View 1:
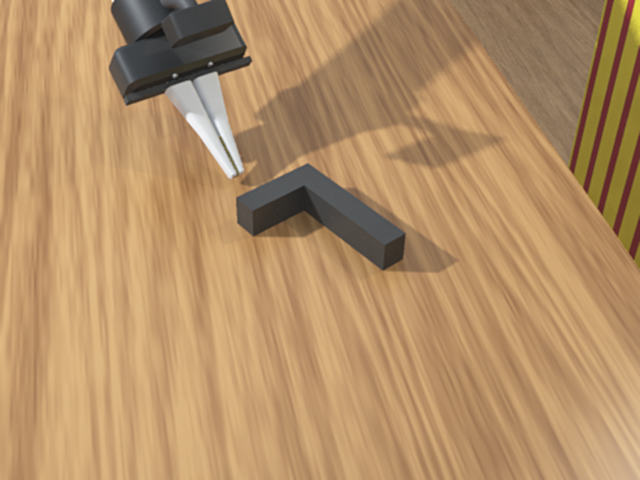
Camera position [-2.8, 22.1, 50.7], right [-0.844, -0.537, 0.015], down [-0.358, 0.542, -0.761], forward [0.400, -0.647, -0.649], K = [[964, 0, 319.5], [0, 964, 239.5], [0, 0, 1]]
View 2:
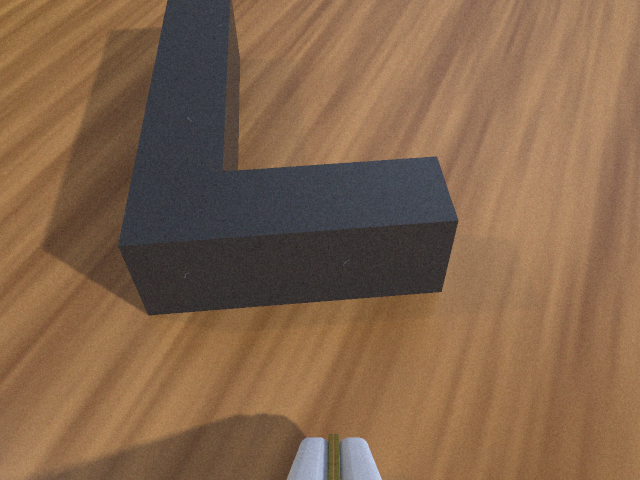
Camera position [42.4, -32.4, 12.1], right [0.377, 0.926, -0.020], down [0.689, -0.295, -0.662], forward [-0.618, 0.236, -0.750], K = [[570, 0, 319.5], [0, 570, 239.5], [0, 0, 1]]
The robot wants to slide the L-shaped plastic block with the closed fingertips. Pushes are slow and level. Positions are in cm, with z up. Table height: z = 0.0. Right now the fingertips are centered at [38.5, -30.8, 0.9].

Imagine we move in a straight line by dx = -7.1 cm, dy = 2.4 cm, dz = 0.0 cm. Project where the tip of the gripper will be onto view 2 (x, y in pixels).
[312, 192]

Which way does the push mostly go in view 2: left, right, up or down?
up

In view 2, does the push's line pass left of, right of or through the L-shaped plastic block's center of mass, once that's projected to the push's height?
Right of it

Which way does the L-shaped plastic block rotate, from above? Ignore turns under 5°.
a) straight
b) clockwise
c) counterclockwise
c

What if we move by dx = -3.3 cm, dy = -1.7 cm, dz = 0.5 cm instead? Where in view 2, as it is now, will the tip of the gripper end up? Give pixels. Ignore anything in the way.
[202, 337]

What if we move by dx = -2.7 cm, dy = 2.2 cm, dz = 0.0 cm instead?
[376, 311]
